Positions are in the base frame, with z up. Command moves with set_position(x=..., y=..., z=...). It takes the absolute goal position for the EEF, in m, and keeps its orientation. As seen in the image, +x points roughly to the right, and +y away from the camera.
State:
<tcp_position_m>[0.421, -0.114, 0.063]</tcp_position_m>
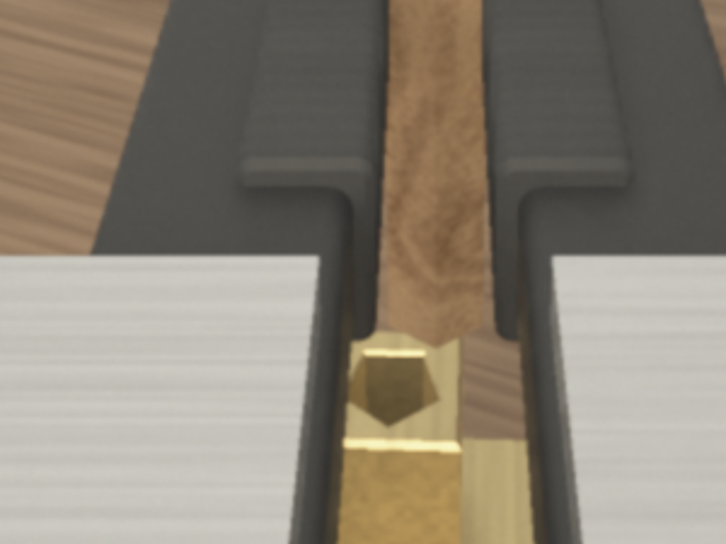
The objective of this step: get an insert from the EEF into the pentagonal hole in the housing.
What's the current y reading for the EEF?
-0.114

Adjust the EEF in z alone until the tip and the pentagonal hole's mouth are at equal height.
set_position(x=0.421, y=-0.114, z=0.051)
